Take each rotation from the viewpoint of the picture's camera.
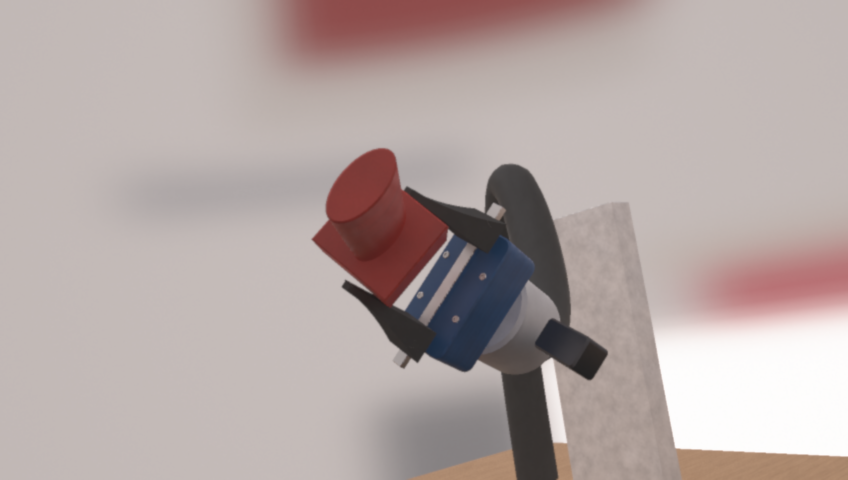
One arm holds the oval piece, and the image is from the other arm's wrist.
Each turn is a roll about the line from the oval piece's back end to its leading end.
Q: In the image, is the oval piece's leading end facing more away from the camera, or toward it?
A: Toward
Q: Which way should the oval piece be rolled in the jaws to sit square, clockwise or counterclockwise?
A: Counterclockwise
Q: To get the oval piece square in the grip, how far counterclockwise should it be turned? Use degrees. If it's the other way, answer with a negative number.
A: 7
